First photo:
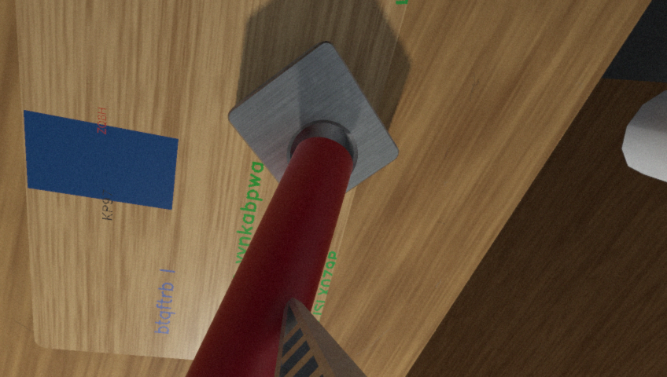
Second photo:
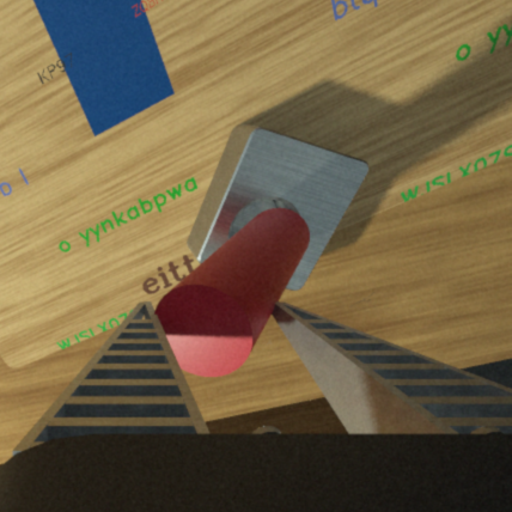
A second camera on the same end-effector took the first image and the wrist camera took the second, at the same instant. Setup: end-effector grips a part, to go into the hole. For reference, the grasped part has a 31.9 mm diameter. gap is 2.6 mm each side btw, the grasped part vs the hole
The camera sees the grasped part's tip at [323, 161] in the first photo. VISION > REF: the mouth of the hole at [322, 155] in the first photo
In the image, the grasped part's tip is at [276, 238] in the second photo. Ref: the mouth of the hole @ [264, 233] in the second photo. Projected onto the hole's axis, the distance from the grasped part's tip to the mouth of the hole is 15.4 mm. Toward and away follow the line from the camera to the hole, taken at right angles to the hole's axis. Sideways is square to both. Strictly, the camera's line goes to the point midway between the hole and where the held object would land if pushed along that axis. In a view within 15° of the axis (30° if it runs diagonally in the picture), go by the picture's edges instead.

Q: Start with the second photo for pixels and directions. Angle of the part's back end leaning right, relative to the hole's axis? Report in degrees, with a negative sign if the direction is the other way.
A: -32.7
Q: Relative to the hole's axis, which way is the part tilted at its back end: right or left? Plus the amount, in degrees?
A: Left, 32.7°
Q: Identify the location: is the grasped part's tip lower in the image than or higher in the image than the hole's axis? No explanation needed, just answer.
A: Higher
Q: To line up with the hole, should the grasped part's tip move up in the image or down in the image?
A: Down
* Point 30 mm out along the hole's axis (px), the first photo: [329, 172]
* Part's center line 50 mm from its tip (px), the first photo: [294, 236]
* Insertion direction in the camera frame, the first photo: [-0.11, -0.35, 0.93]
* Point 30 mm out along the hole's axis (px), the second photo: [287, 250]
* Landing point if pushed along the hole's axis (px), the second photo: [265, 230]
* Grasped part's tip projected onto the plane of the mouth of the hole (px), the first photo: [320, 153]
